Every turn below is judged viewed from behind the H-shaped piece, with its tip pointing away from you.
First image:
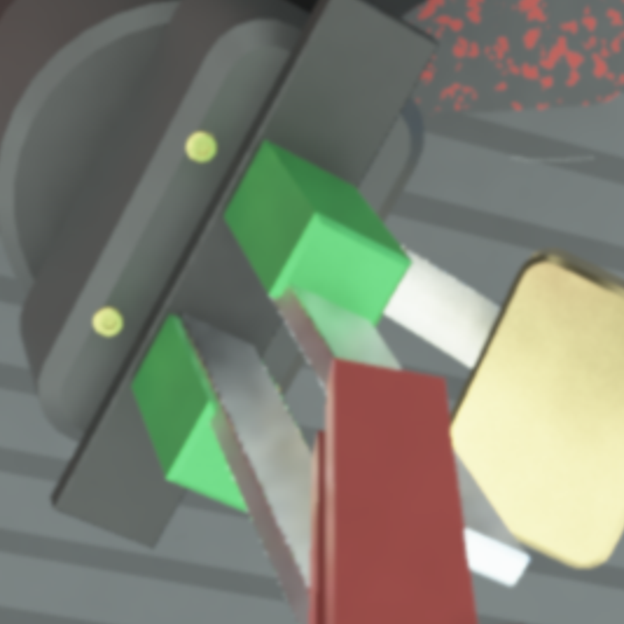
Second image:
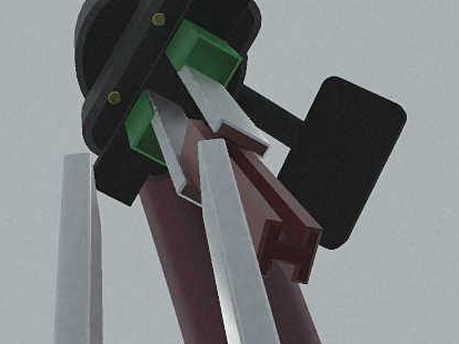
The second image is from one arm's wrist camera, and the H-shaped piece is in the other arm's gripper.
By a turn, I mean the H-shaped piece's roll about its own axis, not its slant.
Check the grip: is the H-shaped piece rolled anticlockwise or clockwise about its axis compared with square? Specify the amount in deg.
clockwise, 17°
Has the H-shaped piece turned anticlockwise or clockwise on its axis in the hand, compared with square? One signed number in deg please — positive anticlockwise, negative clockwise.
-17
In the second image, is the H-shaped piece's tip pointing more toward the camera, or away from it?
toward
